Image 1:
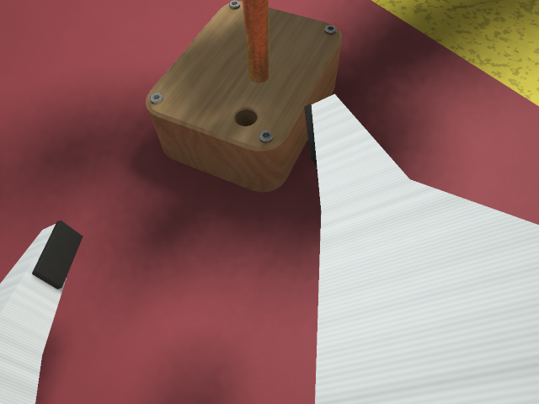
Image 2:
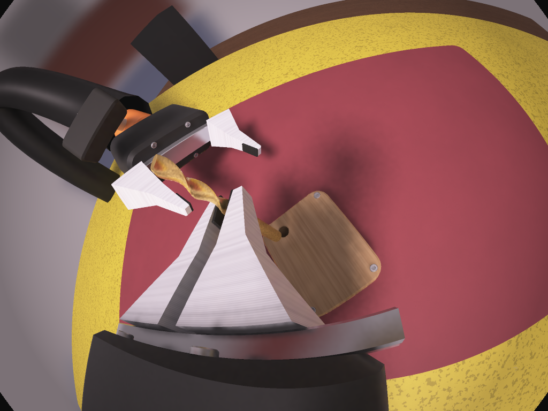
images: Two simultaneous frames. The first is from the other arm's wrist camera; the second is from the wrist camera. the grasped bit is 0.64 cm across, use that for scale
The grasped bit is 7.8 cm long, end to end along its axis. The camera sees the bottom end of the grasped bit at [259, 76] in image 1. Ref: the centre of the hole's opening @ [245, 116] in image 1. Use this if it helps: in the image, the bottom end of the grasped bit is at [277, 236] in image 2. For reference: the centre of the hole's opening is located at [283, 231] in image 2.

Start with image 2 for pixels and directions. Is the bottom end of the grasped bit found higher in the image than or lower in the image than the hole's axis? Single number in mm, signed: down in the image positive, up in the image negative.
+6.6
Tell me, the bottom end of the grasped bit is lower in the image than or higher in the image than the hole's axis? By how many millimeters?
6.6 mm lower
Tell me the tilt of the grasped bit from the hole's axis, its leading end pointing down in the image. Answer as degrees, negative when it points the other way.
+1.1
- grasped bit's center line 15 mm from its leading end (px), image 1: [257, 34]
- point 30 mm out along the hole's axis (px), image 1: [237, 35]
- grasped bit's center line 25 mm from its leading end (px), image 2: [252, 222]
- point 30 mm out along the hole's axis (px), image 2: [259, 215]
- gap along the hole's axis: 11.9 mm
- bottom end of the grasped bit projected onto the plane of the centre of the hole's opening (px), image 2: [285, 241]
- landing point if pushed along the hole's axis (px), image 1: [260, 105]
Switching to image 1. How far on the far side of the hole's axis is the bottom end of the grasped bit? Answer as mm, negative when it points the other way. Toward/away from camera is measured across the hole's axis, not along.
+4.5
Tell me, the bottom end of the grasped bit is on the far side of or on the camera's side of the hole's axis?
far side
